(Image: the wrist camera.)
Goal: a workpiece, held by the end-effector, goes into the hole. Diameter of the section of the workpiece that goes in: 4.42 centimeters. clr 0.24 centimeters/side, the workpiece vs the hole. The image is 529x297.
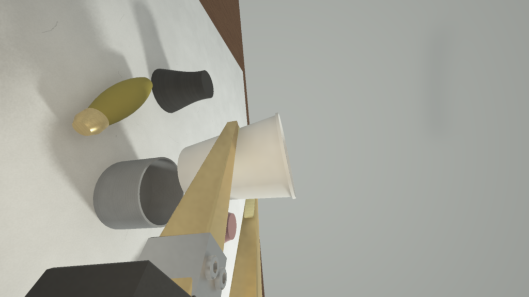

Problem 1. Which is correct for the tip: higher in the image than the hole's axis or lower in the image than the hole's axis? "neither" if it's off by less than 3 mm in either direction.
Higher

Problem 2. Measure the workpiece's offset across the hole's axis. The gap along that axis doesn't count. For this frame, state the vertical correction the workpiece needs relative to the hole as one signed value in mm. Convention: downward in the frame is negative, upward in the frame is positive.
-11.6 mm

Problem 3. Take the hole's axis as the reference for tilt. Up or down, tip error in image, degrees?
Down 5°

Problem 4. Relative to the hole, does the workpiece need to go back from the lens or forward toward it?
Forward toward the lens, 11.2 mm.

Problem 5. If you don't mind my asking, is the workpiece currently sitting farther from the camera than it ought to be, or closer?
farther
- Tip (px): (193, 173)
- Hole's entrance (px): (164, 190)
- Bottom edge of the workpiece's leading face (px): (197, 201)
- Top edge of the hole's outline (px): (163, 159)
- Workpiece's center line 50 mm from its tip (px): (253, 161)
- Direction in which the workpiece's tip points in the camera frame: [-0.97, 0.20, 0.13]
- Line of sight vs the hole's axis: 54 deg
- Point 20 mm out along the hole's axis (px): (188, 189)
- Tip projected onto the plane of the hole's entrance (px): (173, 175)
